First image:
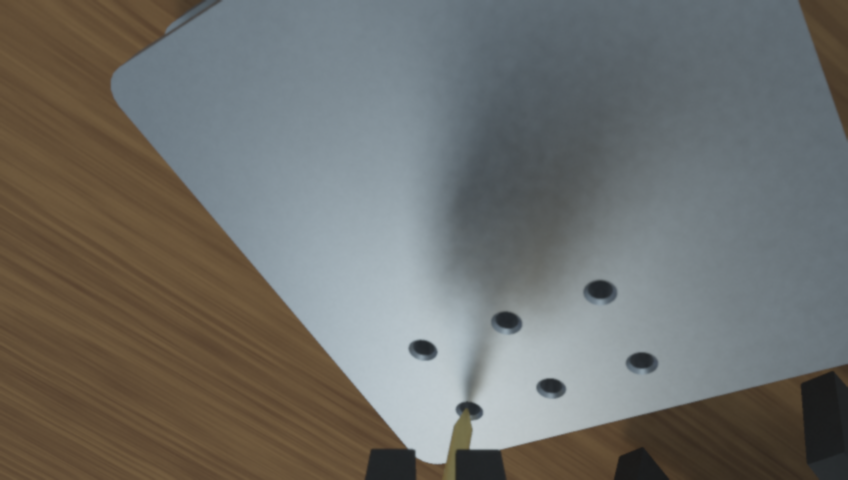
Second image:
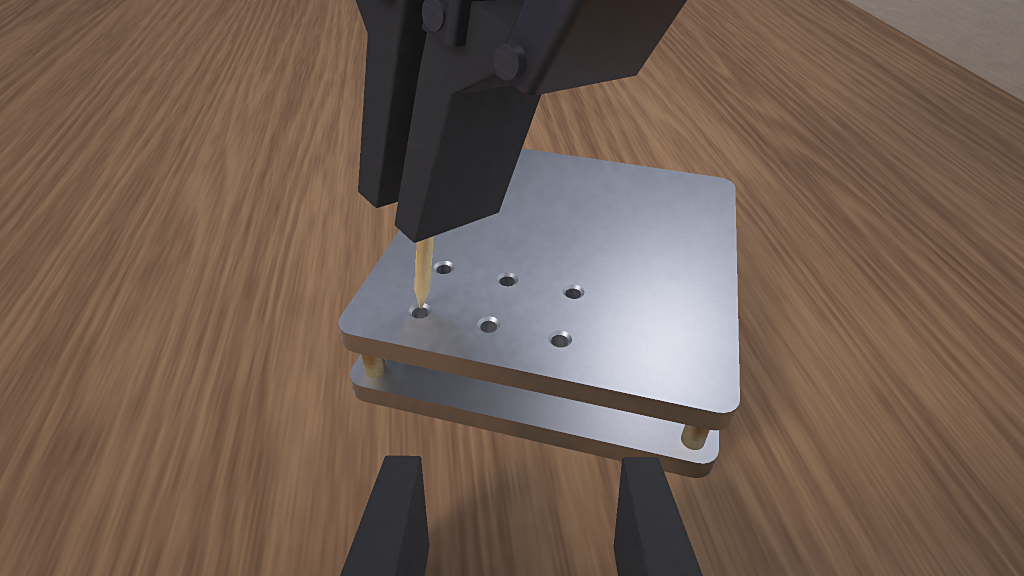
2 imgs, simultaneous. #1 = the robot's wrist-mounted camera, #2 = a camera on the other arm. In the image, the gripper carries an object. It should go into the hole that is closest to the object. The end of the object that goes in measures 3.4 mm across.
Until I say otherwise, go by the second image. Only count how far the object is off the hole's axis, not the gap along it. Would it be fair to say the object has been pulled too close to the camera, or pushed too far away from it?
pushed
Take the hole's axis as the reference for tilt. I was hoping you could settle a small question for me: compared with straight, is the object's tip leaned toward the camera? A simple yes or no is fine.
Yes
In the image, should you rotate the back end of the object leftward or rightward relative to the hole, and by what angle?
Leftward, 7°
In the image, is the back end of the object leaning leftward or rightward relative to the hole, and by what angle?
Rightward, 7°
